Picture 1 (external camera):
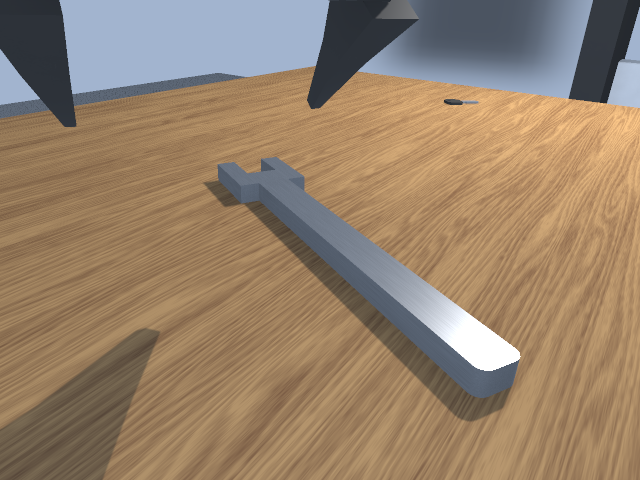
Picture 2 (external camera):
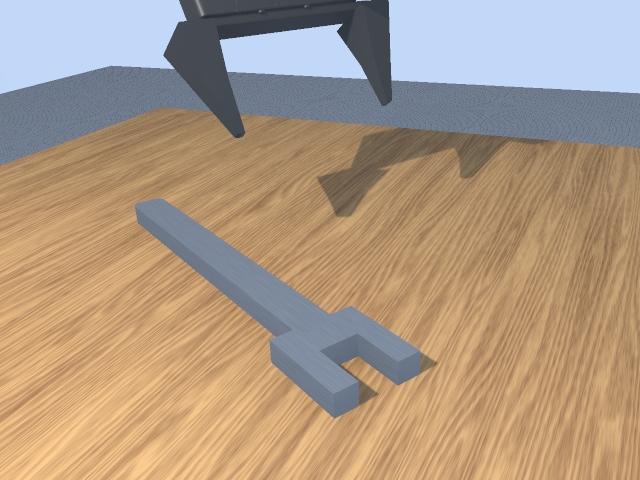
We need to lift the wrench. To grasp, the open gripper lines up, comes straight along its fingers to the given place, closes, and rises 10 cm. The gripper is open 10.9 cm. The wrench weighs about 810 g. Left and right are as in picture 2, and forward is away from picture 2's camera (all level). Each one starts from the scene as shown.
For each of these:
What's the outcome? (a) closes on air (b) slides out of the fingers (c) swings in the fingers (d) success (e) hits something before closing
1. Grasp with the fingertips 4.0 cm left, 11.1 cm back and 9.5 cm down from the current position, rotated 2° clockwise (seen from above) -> e
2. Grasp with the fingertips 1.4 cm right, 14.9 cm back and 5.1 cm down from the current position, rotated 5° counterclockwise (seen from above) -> a
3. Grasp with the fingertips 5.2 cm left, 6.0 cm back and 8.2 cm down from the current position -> d
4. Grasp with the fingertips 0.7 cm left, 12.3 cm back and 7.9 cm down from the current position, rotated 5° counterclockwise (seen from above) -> c
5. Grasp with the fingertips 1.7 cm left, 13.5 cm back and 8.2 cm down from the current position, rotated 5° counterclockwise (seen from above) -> c
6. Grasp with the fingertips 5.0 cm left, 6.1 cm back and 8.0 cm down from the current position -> d
